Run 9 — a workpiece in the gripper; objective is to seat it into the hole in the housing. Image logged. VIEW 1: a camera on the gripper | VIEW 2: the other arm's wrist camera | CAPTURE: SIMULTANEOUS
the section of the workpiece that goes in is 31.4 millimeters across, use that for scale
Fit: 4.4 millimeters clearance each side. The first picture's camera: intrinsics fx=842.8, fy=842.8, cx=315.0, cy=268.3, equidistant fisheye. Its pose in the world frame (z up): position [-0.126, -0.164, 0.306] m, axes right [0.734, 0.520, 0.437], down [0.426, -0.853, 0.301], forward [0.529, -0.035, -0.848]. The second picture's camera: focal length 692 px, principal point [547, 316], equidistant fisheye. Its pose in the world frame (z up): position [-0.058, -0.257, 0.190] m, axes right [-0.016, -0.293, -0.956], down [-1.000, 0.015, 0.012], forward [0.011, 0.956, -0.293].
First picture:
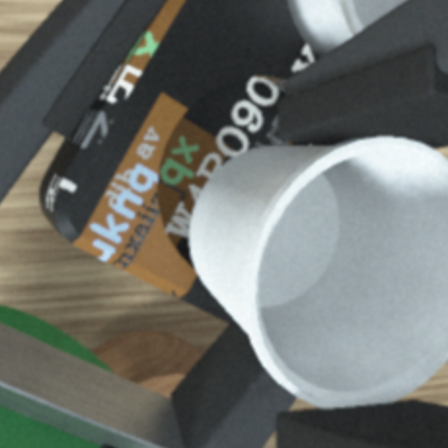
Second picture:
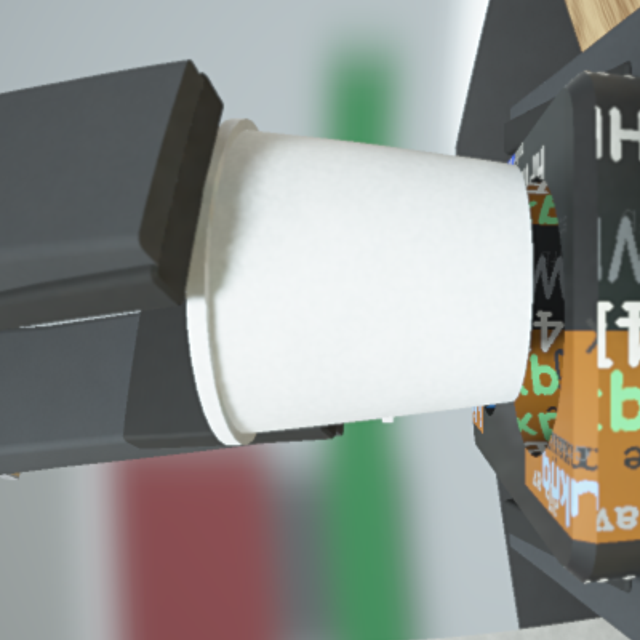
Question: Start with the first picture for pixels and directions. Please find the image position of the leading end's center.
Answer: [268, 229]
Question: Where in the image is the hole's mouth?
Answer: [258, 183]
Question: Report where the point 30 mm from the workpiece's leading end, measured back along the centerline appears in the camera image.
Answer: [354, 268]
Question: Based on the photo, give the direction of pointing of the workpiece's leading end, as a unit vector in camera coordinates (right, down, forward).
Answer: [-0.49, -0.24, 0.84]
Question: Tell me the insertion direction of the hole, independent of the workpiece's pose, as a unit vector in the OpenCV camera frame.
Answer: [-0.49, -0.24, 0.84]
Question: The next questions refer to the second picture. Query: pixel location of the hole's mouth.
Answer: [531, 316]
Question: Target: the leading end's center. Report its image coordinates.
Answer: [509, 283]
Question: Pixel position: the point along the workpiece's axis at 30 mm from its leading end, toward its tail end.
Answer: [282, 281]
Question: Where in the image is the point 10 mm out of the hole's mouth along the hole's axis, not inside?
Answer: [461, 316]
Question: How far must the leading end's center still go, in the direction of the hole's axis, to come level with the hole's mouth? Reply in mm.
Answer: 4 mm
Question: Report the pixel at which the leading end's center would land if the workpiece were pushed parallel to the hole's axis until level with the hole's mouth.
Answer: [541, 283]
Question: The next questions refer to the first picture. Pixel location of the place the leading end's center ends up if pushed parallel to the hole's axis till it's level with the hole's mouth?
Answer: [258, 225]
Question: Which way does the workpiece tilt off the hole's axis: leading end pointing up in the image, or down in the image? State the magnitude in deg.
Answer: 0 degrees
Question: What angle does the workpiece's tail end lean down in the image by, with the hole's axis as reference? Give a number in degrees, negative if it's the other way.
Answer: 0
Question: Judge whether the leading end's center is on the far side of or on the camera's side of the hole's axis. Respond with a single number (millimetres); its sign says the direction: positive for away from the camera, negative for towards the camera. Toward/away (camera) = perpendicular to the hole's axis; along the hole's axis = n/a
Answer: 3
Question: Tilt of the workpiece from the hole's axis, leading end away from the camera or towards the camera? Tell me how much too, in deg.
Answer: 0 degrees
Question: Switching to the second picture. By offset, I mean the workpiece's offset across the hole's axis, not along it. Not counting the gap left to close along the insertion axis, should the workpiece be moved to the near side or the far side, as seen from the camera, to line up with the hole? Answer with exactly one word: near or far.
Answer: far
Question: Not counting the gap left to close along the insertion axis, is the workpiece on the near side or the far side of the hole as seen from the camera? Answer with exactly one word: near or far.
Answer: near
